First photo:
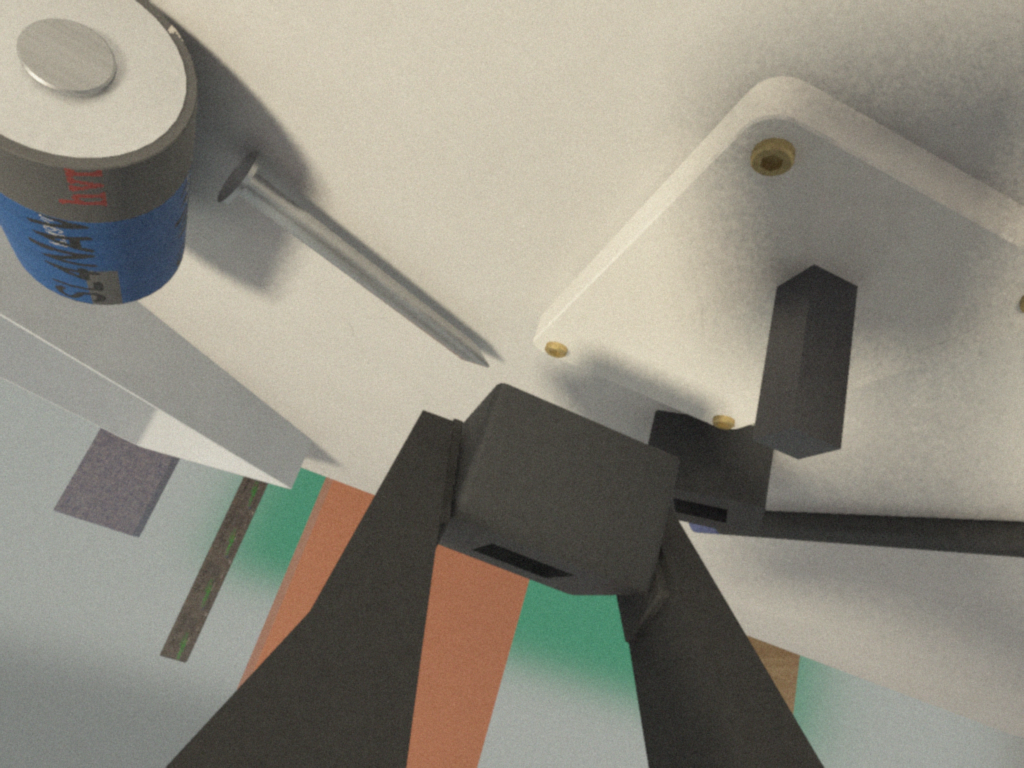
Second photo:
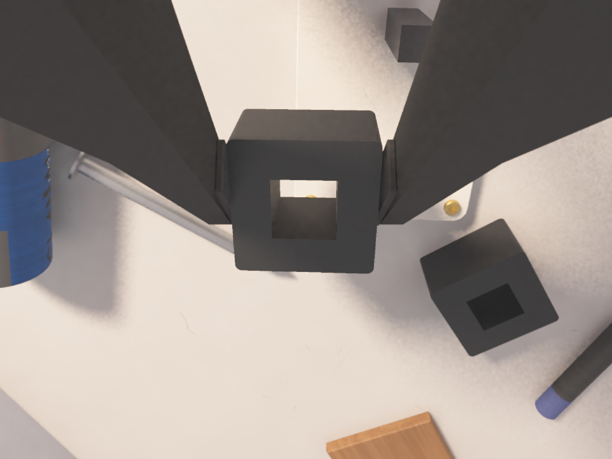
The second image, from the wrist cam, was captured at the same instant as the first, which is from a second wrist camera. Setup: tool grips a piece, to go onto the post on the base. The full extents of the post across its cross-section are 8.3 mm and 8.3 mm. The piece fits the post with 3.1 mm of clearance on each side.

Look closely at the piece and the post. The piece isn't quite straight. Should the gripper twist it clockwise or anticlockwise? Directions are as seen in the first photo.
clockwise

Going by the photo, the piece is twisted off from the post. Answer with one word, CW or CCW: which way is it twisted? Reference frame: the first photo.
CCW

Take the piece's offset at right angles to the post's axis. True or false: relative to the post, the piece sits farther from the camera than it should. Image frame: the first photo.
True

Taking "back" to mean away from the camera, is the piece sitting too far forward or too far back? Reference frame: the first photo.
too far back

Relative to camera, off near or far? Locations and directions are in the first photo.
Far

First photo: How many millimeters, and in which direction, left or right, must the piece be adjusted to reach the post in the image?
35.9 mm, right
